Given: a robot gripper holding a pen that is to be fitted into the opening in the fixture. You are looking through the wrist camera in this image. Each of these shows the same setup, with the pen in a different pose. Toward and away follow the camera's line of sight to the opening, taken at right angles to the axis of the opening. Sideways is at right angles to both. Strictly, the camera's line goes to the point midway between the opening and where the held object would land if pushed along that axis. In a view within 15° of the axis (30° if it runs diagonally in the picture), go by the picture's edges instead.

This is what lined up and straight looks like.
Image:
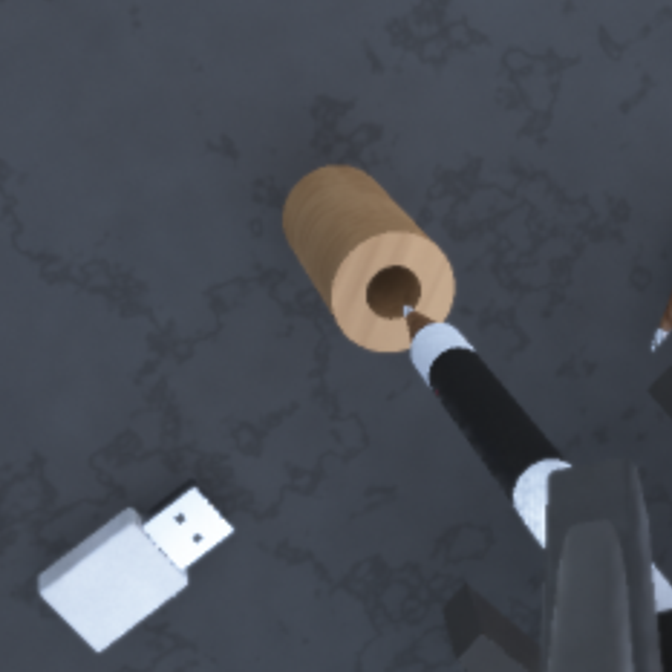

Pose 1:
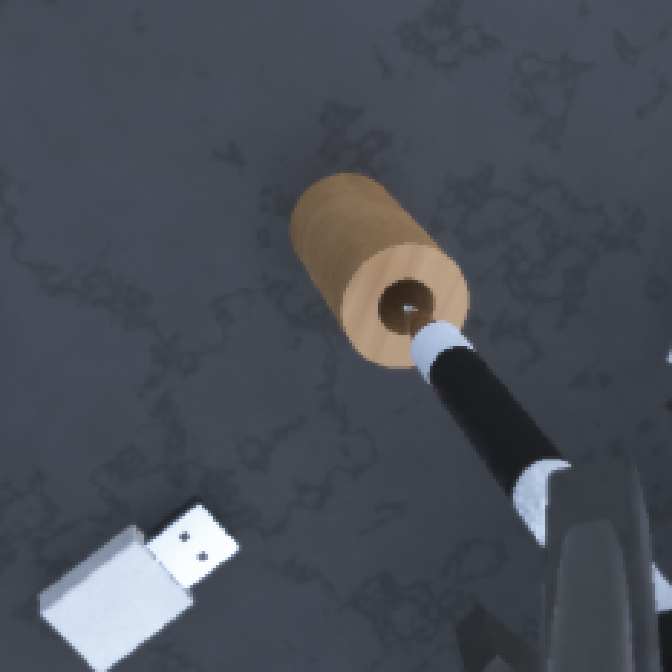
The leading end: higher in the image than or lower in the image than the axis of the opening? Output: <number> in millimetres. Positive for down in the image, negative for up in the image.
0.0

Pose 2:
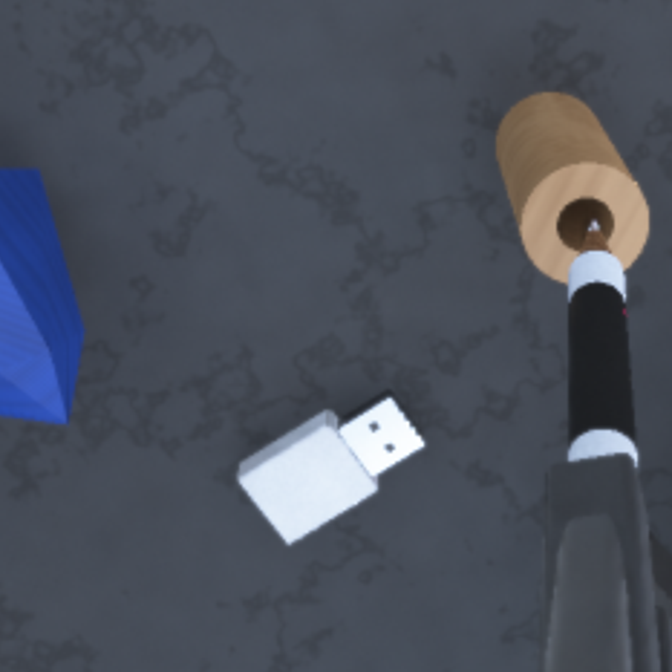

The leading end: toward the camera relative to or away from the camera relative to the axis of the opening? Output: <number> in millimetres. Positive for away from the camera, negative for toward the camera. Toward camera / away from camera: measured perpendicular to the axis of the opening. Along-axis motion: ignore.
-0.2

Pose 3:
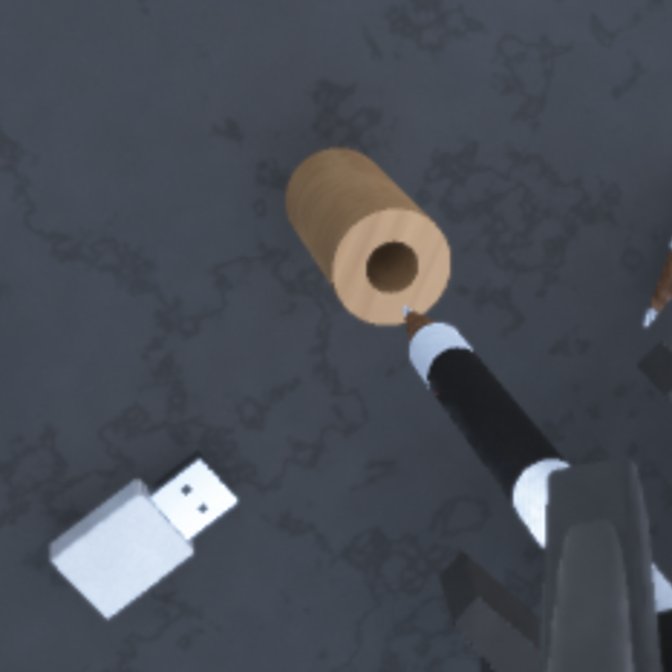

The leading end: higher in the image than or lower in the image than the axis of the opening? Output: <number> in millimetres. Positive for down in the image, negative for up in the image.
+0.9

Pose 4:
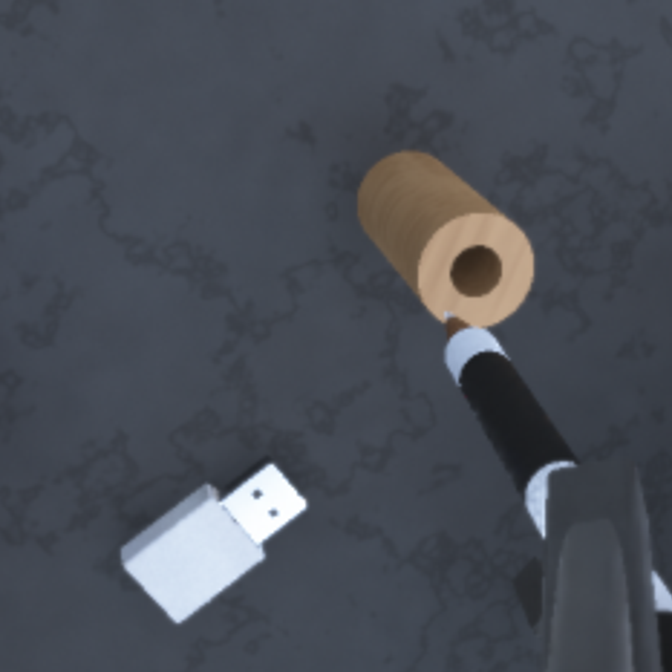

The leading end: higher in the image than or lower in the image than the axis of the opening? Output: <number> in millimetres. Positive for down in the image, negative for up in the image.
+2.1

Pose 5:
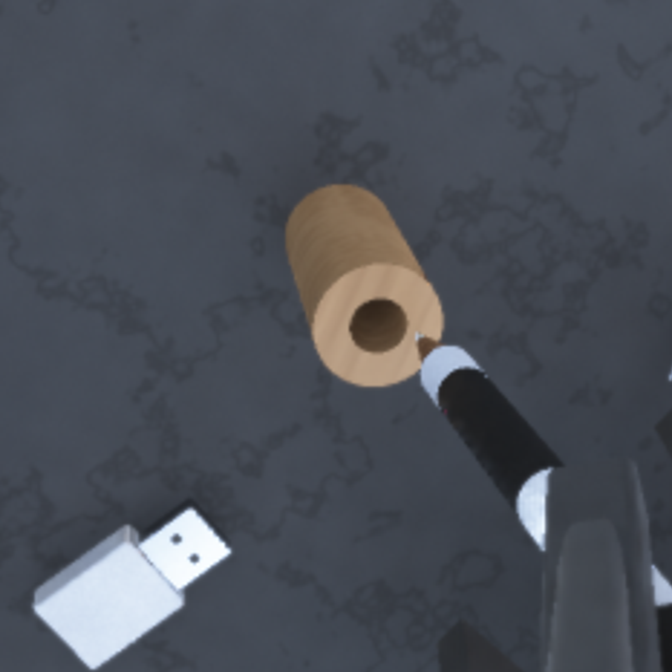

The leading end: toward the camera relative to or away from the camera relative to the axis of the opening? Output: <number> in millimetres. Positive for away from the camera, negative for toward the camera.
+4.1

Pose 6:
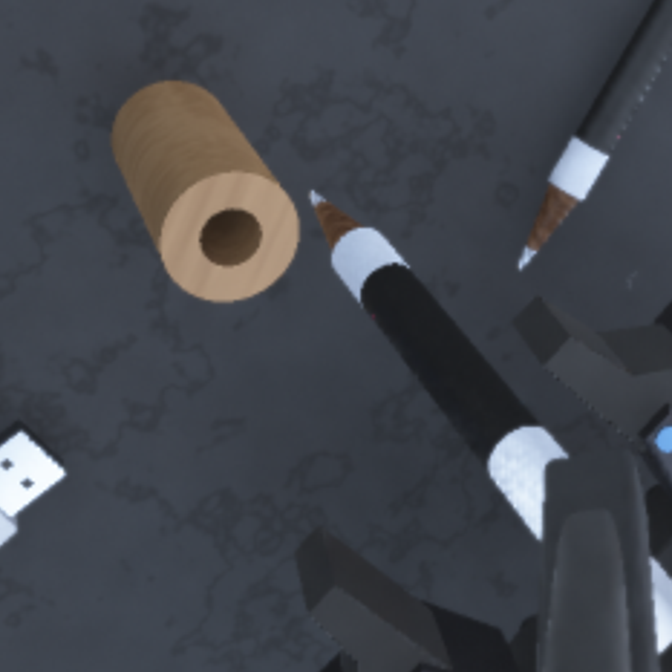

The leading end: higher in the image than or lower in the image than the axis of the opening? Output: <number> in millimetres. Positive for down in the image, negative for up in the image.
-5.2

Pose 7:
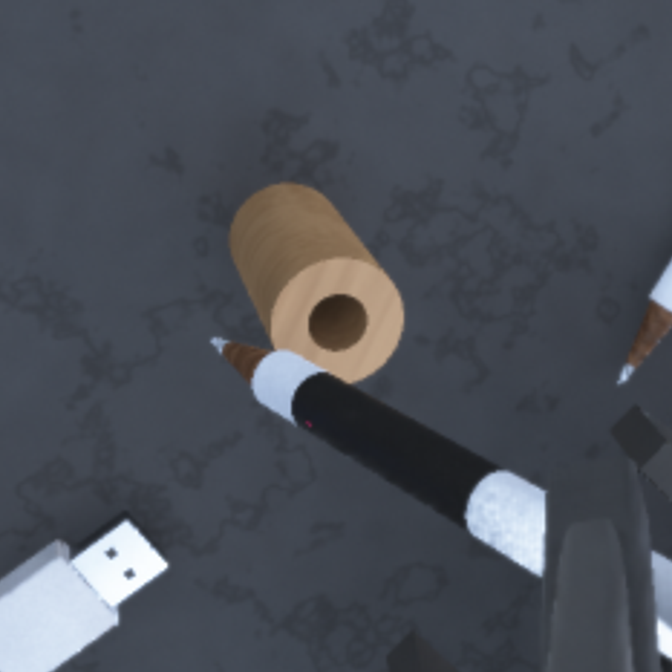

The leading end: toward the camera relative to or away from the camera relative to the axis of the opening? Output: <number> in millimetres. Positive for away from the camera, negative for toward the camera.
-6.8
